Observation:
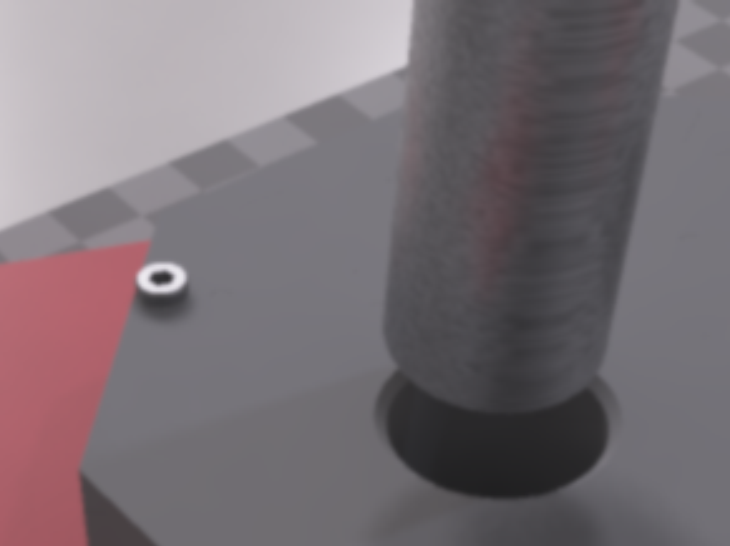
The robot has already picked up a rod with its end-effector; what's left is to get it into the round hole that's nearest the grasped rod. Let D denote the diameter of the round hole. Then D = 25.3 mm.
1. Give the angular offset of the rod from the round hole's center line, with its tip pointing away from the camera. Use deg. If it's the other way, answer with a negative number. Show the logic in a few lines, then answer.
If it were straight, the rod would be seen about 52° from end-on
It's seen about 46° from end-on
Its back end leans 52 - 46 = 6° nearer to the camera, so its tip points further from the camera
=> +6
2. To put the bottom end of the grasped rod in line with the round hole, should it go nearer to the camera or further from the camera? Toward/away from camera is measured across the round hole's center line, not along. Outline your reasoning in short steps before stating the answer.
Tip at (492, 344), round hole at (498, 415)
Gap along the axis ≈ 10.8 mm
Pushed straight in, it lands at (488, 420)
Its miss has a component of 4.7 px nearer to the camera
Scale that way ≈ 5.74 px/mm
Offset = 4.7 / 5.74 = 0.8 mm
=> Further
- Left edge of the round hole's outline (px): (386, 409)
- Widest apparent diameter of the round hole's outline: 224 px
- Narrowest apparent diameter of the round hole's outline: 144 px
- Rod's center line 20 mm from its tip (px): (514, 204)
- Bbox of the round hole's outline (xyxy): [386, 346, 610, 490]
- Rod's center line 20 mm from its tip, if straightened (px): (502, 189)
